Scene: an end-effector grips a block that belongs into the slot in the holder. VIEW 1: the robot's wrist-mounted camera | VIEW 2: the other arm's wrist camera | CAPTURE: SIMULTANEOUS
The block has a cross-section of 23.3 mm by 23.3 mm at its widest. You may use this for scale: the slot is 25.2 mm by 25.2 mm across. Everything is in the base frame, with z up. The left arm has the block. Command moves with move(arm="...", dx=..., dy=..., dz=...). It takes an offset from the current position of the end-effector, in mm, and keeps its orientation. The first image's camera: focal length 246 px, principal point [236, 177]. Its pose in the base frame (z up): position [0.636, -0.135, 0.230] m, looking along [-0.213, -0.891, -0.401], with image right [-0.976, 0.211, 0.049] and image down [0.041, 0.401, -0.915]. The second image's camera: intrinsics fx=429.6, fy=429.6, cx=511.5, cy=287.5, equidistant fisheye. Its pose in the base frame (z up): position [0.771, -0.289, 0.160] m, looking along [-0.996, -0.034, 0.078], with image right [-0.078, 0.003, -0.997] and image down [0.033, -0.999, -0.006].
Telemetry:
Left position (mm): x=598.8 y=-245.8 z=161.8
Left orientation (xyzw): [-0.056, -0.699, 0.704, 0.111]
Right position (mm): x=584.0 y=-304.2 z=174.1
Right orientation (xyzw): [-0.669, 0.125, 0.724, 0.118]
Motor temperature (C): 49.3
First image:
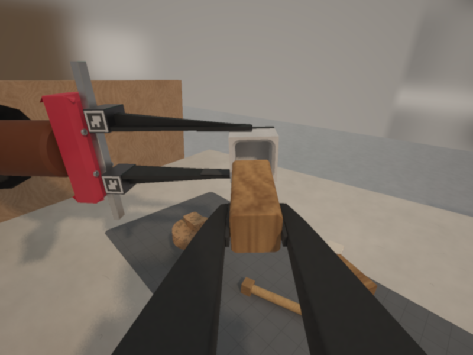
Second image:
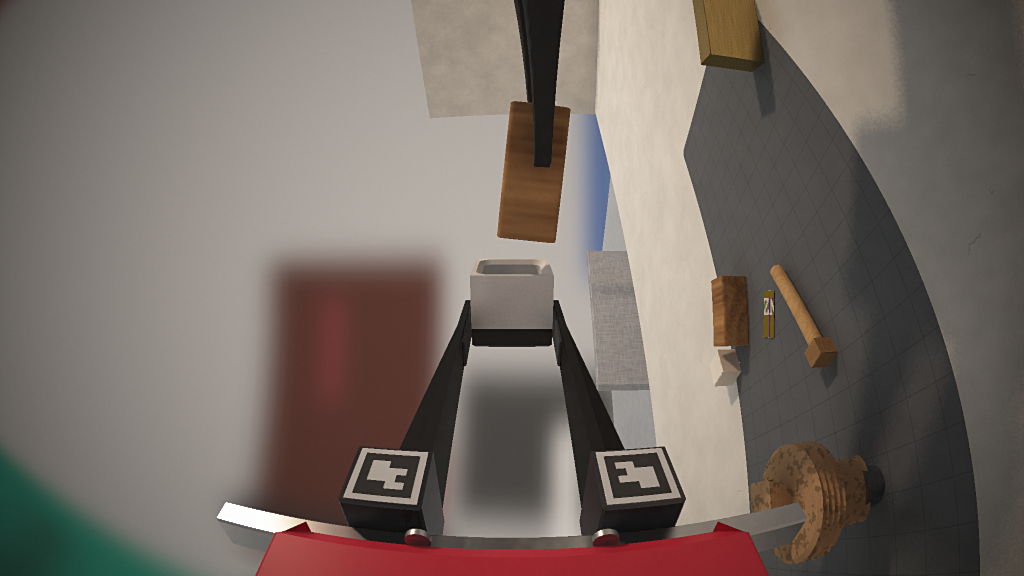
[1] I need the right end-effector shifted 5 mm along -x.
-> move(arm="right", dx=-5.0, dy=0.0, dz=0.0)
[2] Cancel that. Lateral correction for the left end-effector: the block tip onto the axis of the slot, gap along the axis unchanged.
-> move(arm="left", dx=-1.7, dy=0.5, dz=5.8)
